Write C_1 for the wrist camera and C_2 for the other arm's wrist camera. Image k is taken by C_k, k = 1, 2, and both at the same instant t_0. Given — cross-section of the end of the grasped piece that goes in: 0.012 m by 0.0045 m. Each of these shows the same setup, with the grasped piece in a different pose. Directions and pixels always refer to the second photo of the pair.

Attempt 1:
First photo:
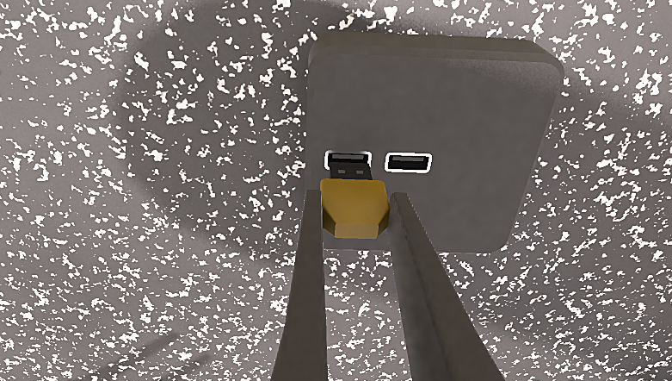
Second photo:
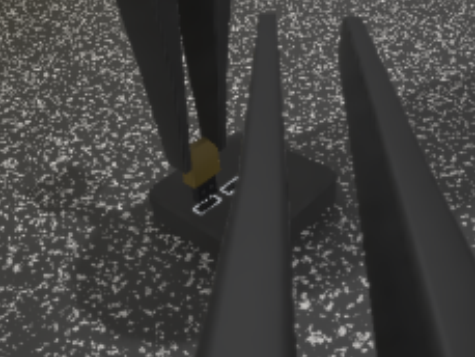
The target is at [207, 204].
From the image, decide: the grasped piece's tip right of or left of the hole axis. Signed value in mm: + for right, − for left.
0.0
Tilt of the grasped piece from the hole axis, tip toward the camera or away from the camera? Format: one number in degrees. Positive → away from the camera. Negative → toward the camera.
0.0
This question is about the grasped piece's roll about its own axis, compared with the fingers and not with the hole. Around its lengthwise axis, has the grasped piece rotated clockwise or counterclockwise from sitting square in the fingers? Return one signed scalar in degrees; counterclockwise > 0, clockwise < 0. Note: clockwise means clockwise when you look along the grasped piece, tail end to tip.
0.0
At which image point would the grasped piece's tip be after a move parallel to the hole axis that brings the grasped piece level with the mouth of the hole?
[207, 204]

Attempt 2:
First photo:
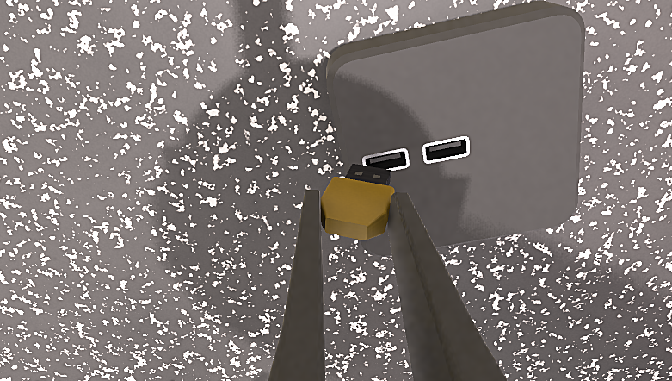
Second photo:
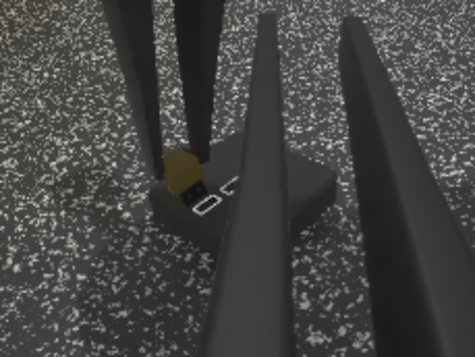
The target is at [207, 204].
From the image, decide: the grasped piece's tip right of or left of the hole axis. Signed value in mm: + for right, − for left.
-4.6
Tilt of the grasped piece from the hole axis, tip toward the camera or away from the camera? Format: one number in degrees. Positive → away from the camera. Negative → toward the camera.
9.7
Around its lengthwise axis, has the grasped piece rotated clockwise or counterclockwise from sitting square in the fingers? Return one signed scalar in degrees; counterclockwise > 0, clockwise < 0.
0.5
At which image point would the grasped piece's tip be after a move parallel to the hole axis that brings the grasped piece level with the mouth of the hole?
[198, 209]

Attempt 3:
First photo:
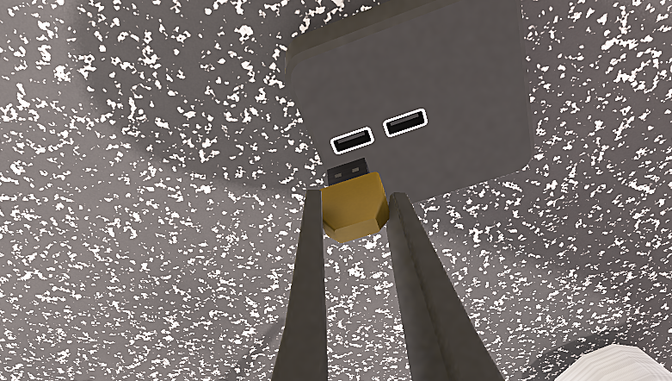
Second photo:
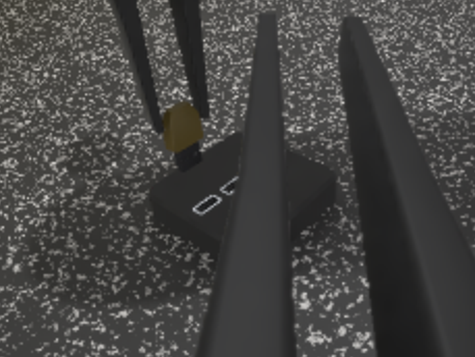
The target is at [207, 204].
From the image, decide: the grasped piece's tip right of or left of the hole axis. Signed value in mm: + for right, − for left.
-4.8
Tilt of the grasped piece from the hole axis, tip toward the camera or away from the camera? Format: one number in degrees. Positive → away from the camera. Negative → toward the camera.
-5.2
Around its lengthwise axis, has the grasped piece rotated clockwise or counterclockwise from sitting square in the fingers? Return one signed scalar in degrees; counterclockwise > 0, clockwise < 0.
22.3
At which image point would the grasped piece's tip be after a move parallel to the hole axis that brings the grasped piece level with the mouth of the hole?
[196, 202]

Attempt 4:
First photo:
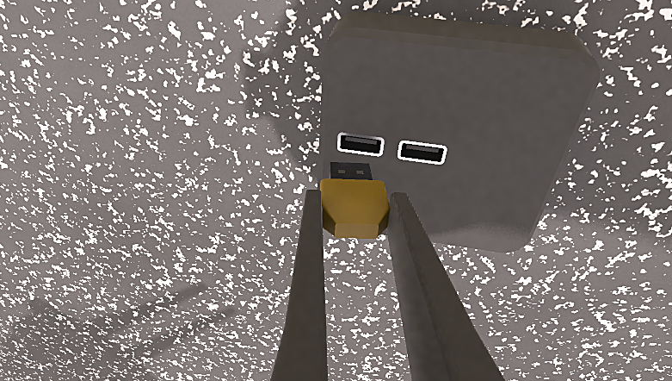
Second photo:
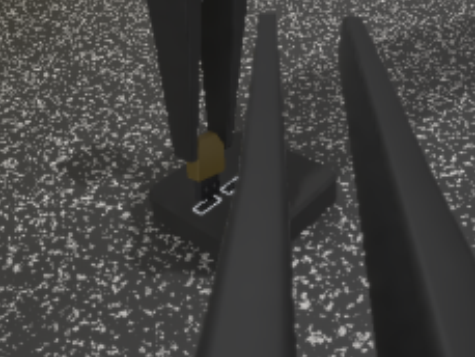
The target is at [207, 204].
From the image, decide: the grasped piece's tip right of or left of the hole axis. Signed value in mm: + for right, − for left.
0.8
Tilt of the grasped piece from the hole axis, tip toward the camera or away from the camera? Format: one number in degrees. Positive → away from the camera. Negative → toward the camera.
-11.0
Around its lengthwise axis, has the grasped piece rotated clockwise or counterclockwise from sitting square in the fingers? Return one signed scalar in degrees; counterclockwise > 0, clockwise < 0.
0.0
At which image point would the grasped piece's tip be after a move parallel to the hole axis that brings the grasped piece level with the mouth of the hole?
[209, 210]

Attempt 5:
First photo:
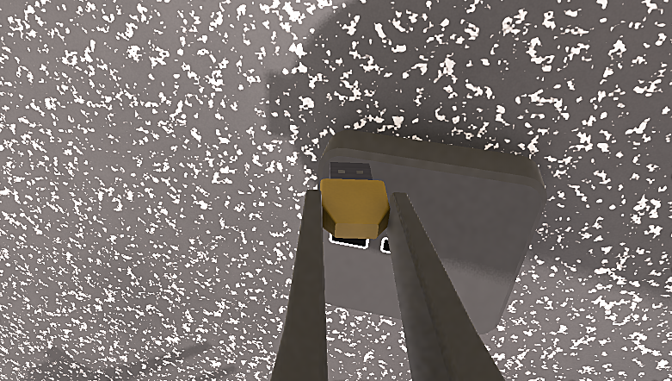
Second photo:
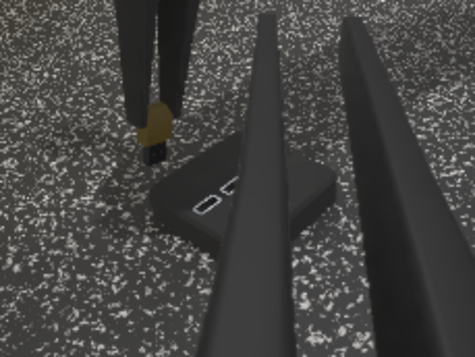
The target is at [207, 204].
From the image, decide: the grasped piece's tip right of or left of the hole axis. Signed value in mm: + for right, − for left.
-21.5
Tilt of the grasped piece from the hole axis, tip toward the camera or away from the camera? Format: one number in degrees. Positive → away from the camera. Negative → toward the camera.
-8.5
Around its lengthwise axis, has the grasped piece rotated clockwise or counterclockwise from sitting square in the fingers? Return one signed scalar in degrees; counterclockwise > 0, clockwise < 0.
0.0
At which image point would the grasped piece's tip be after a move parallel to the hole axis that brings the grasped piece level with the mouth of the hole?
[158, 178]
